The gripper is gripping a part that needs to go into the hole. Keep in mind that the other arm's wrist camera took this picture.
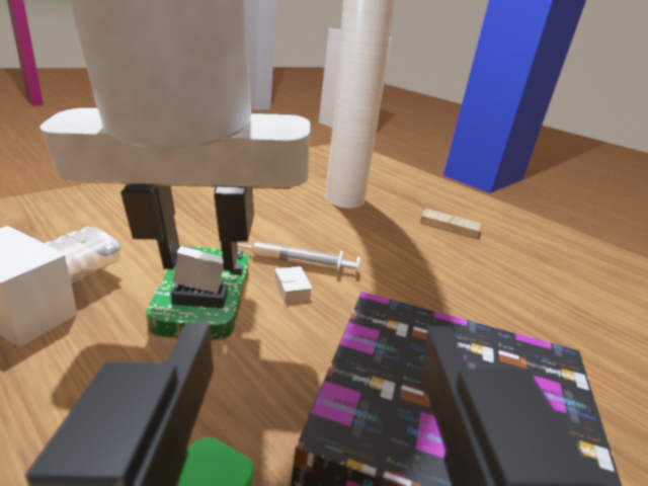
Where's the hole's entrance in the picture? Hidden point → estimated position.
(199, 288)

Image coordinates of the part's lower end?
(196, 284)

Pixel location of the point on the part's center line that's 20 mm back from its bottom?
(203, 255)

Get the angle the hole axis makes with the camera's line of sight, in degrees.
55°

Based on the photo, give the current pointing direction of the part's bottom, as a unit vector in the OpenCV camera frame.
[-0.30, 0.93, 0.22]

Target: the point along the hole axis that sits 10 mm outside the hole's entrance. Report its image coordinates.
(199, 275)

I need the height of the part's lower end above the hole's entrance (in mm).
6.6 mm

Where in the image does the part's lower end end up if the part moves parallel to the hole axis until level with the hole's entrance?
(196, 293)

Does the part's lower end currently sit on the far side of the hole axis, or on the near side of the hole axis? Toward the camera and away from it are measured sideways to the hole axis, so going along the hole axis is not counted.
Near side

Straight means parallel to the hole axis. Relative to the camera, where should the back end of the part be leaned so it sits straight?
Toward the camera

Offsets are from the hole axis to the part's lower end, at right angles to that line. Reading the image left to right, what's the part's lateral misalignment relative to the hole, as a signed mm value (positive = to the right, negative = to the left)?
-2.2 mm

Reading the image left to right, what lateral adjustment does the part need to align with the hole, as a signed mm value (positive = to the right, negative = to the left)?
+2.2 mm

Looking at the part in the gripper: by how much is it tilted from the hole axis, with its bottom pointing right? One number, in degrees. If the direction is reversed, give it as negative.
-14

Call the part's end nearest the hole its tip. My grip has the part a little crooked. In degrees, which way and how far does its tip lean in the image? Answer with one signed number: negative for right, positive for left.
14°
